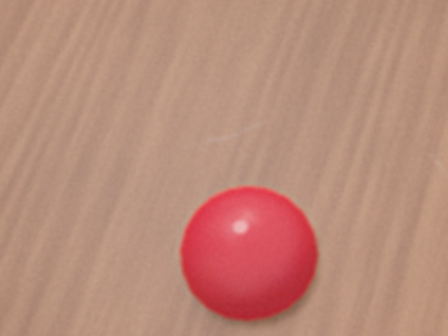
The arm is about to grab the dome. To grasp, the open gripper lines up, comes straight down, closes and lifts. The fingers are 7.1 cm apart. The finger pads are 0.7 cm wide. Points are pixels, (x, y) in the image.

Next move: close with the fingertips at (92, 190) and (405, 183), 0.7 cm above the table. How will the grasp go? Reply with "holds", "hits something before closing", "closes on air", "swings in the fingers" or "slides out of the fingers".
slides out of the fingers
